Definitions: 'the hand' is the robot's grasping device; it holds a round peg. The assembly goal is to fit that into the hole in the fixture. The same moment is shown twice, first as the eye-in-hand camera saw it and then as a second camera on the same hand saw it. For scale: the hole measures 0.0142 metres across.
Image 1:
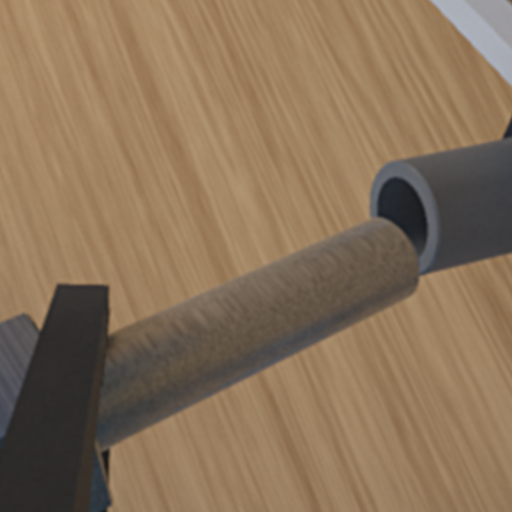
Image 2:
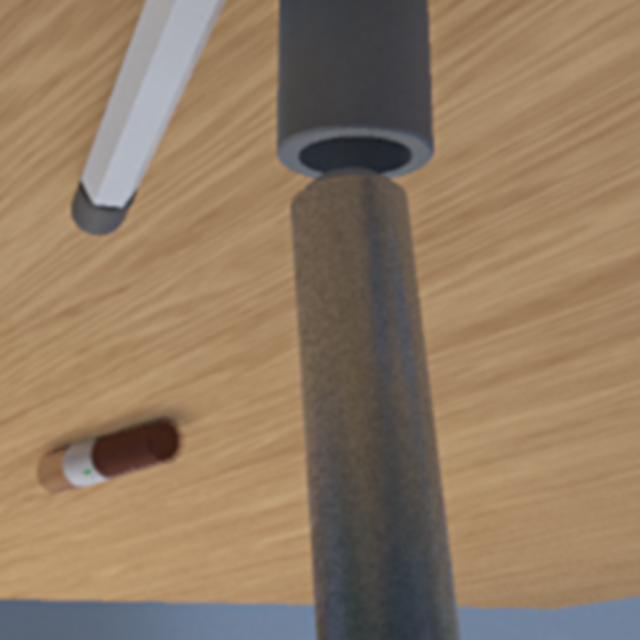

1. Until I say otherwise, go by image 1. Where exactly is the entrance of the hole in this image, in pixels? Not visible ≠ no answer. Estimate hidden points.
(401, 219)

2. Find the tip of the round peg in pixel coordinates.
(397, 254)

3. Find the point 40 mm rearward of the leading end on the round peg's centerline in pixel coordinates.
(179, 356)

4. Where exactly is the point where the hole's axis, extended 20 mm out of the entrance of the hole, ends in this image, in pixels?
(294, 243)

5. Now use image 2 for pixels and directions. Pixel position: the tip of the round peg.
(347, 189)

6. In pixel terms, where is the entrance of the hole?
(355, 156)

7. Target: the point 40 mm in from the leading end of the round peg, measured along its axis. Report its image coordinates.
(380, 548)

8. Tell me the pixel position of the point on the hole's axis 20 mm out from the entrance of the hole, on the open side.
(357, 316)

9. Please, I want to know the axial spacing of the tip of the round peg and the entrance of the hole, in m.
0.008 m

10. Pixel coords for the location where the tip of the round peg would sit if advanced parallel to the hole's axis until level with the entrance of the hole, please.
(347, 127)

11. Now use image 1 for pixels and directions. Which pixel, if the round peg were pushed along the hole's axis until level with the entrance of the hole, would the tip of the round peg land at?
(438, 244)

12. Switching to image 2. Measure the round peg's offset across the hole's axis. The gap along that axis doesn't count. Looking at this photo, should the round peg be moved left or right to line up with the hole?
It should be moved right.

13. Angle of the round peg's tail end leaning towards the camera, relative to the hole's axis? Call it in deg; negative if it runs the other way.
10.0

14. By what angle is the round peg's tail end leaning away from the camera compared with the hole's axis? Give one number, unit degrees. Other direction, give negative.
-10.0

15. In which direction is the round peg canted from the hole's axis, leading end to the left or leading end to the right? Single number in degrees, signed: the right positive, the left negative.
-4.2

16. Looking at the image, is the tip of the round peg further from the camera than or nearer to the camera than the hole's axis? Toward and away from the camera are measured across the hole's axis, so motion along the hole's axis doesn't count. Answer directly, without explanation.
Nearer

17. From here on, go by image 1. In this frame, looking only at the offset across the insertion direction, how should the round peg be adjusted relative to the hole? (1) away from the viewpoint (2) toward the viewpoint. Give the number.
1
